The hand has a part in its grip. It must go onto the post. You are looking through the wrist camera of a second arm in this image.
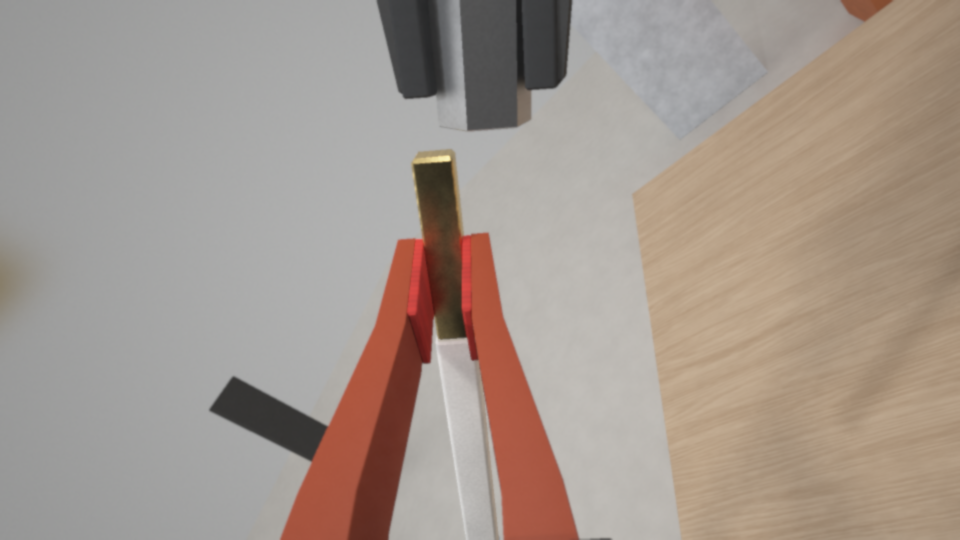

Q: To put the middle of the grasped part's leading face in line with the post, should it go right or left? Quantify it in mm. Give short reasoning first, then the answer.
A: Leading end at [485, 123], post at [433, 153]
Gap along the axis ≈ 4.9 mm
Pushed straight on, it lands at [487, 145]
Its miss has a component of 54.8 px right
Scale that way ≈ 4.28 px/mm
Offset = 54.8 / 4.28 = 12.8 mm
=> left, 12.8 mm
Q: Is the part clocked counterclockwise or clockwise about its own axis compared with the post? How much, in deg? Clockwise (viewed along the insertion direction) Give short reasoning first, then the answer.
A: Across its leading end, its midline runs from [448, 123] to [524, 124]
Matched to the post, that would run from [445, 125] to [526, 121]
So it's rolled about 22° clockwise
=> clockwise, 22°
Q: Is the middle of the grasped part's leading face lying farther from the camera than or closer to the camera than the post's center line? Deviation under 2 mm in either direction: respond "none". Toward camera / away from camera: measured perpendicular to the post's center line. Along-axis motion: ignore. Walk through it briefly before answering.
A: Leading end at [485, 123], post at [433, 153]
Gap along the axis ≈ 4.9 mm
Pushed straight on, it lands at [487, 145]
Its miss has a component of 3.1 px farther from the camera
Scale that way ≈ 0.84 px/mm
Offset = 3.1 / 0.84 = 3.7 mm
=> farther
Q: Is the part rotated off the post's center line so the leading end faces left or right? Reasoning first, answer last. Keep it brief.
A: Leading end at [485, 123]
20 mm back along its center line: [481, 26]
If it were straight, that would be at [478, 26]
The difference has a component of 3.3 px right
At about 4.68 px/mm, that's 3.3 / 4.68 = 0.7 mm
Its back end leans asin(0.7 / 20) = 2° that way, so its leading end points left
=> left
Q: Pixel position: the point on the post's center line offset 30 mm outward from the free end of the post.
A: [413, 3]
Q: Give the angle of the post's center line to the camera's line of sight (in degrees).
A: 79°
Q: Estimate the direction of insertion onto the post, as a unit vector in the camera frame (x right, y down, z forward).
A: [0.09, 0.90, 0.44]
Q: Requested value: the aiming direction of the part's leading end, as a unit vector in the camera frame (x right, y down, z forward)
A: [0.05, 0.90, 0.44]
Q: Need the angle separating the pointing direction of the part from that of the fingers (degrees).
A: 2°
